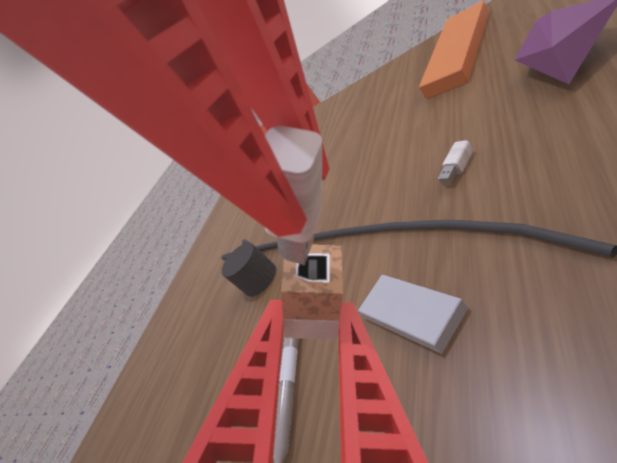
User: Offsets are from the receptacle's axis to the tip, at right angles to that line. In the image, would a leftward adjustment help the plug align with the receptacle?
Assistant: No

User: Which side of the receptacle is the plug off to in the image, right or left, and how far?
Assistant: Left, 4 mm

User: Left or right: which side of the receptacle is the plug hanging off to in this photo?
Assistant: left

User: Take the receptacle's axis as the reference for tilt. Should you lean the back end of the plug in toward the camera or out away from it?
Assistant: away

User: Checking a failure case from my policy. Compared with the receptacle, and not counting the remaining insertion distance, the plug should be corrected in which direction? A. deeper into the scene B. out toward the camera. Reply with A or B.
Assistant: B

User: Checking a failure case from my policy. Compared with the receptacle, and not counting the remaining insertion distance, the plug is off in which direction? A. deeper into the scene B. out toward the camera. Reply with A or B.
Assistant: A

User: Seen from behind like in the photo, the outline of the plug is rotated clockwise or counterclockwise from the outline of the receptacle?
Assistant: clockwise

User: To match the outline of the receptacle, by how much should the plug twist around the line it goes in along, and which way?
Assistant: Anticlockwise, 15°.
